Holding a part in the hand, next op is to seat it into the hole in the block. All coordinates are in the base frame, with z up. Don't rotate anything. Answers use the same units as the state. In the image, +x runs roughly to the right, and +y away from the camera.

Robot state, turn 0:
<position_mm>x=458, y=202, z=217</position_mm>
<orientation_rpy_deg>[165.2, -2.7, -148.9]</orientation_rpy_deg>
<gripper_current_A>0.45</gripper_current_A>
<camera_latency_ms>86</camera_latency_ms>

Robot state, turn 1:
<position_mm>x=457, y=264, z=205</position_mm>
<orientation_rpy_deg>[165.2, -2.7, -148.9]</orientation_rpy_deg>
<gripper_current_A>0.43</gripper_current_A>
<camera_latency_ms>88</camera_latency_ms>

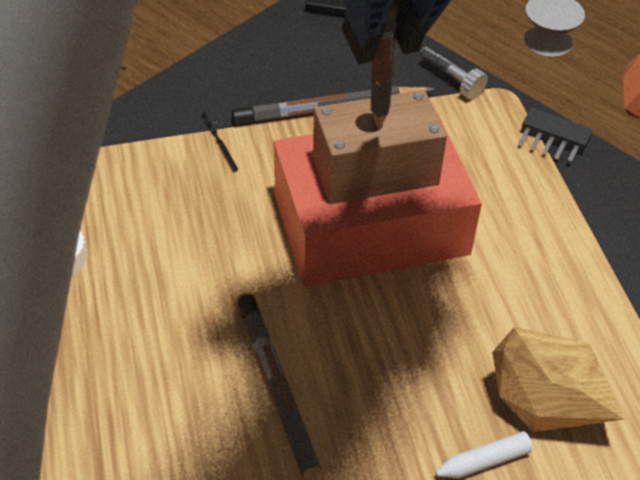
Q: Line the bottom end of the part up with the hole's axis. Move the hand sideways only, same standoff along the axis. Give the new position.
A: x=451, y=274, z=205

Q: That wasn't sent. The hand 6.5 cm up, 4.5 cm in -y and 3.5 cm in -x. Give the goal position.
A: x=422, y=219, z=270
